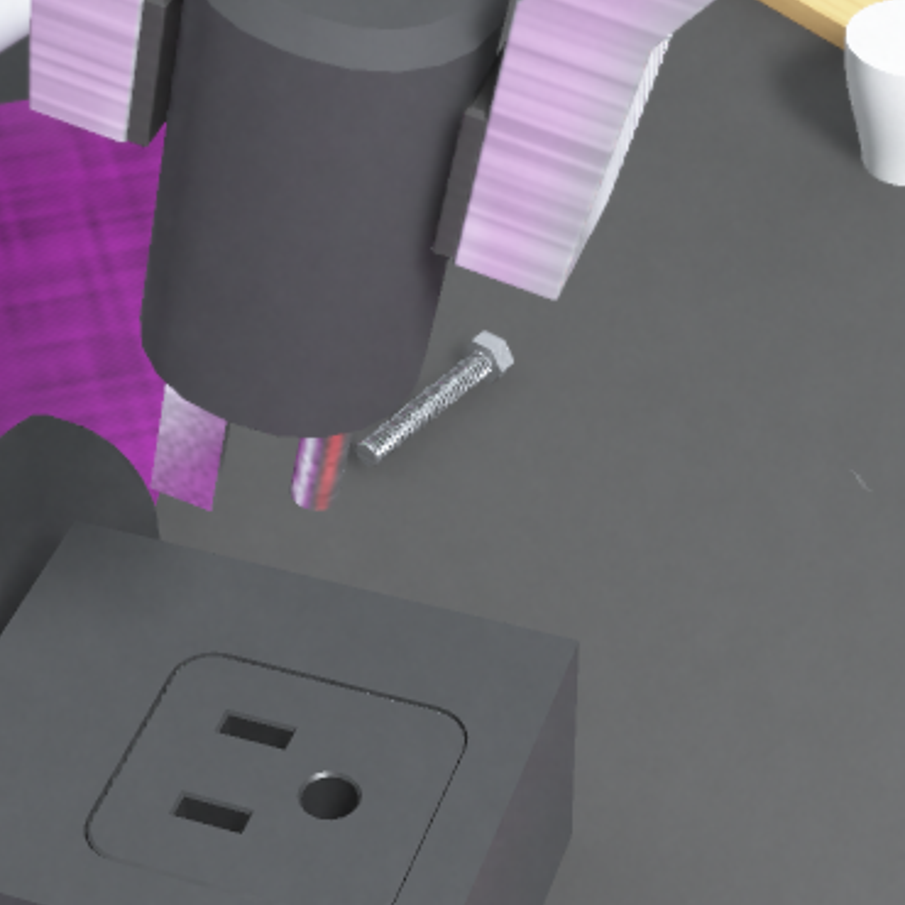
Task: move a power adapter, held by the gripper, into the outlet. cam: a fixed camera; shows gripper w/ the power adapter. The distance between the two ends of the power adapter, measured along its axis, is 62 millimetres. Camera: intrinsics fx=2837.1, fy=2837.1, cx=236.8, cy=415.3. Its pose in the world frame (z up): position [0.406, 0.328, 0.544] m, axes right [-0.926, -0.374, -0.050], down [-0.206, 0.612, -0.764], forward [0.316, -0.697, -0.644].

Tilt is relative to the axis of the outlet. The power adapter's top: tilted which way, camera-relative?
Toward the camera.
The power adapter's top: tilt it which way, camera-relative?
Away from the camera.
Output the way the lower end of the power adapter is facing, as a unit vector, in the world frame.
[0.19, -0.01, -0.98]
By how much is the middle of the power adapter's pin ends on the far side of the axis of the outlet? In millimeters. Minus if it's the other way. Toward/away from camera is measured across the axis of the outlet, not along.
-0.8
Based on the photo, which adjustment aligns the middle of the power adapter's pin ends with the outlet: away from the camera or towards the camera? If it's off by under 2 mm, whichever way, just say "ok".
ok
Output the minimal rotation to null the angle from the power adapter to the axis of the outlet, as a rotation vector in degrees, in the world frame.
[0, 11, 0]
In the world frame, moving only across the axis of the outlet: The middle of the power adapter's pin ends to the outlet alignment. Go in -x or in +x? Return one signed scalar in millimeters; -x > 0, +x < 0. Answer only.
-0.1
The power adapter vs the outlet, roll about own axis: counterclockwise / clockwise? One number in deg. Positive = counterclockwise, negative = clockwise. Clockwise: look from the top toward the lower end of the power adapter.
0
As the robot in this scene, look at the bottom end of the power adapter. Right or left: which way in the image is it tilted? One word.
left
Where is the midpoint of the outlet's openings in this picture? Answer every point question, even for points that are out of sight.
[278, 781]
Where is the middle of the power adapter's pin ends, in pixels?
[257, 474]
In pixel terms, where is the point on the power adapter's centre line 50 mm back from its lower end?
[334, 64]
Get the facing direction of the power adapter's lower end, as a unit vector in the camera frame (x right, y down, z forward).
[-0.12, 0.71, 0.70]
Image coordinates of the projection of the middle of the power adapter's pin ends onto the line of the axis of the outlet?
[259, 468]
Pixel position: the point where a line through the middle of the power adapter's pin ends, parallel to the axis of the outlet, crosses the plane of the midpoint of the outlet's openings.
[276, 787]
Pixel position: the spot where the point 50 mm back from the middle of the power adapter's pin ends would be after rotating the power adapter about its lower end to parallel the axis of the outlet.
[230, 34]
